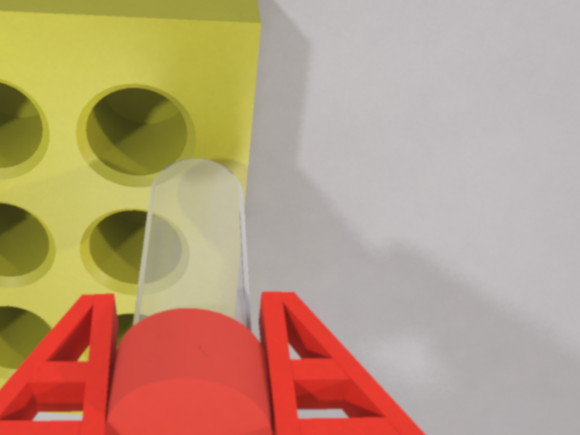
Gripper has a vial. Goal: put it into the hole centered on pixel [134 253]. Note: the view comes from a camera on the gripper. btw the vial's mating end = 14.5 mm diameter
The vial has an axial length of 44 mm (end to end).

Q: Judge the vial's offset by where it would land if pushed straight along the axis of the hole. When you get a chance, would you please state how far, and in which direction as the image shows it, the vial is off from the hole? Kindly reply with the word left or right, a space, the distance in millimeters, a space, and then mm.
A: right 9.3 mm
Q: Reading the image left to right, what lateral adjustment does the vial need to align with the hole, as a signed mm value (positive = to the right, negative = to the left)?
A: -9.3 mm
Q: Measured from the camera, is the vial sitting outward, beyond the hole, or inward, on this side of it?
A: Inward
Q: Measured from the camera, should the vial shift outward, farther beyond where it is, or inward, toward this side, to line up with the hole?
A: Outward
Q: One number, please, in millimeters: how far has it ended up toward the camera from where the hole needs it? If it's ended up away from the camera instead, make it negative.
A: +18.7 mm
